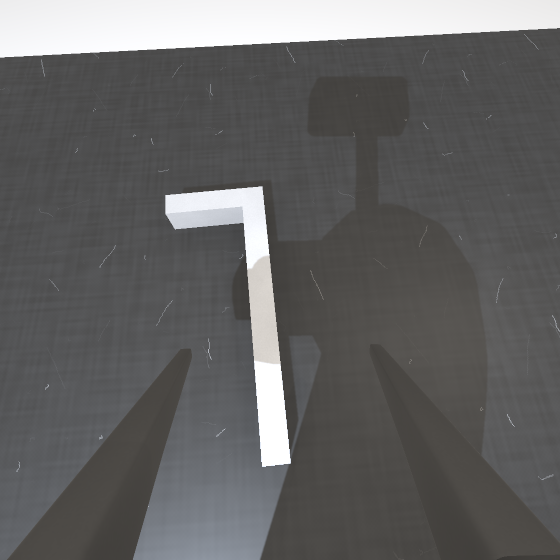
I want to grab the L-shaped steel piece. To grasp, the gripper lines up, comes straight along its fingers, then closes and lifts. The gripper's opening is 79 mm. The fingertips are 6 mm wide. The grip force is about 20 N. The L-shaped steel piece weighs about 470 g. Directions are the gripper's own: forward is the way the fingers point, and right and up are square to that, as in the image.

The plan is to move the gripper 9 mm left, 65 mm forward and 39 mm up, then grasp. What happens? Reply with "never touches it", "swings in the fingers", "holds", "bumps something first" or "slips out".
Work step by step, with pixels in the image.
Open fingertips: [193, 228] and [330, 225]
Their height above the table: 36 mm
Way in: clear.
Between the pads: nothing. They close 19 mm to the side of it.
Answer: never touches it

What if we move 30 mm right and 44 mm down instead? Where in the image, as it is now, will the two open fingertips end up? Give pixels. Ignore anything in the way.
[264, 423] and [422, 419]

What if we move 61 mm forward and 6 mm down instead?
[215, 300] and [343, 297]
